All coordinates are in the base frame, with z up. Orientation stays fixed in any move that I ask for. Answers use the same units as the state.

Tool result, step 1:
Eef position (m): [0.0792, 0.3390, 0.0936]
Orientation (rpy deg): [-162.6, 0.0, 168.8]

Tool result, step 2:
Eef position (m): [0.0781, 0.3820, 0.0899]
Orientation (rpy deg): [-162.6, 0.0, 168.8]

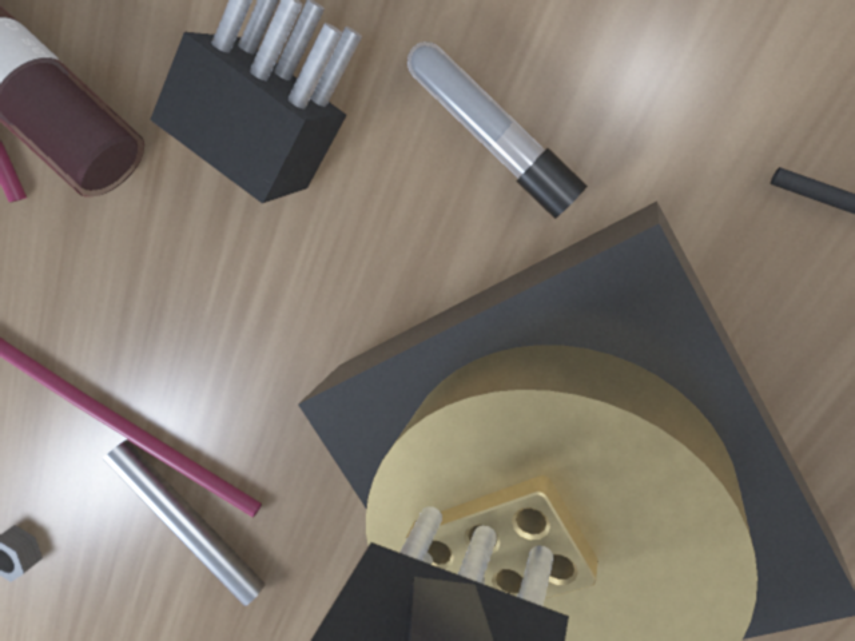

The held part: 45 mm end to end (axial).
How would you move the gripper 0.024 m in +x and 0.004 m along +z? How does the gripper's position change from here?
[0.0240, 0.0000, 0.0040]
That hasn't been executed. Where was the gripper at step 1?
[0.0792, 0.3390, 0.0936]
